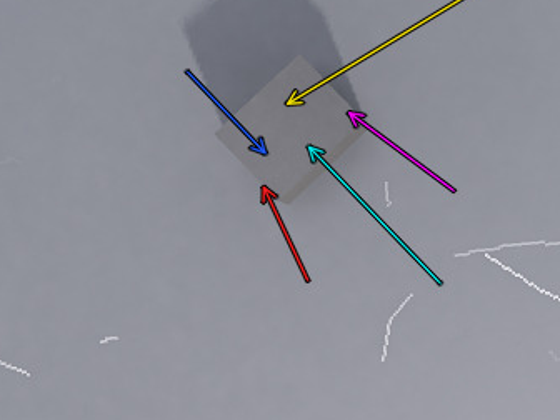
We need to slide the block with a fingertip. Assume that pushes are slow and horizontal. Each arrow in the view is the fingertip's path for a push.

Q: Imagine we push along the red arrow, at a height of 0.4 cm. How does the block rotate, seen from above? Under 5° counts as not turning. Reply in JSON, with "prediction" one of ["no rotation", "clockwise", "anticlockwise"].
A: {"prediction": "clockwise"}
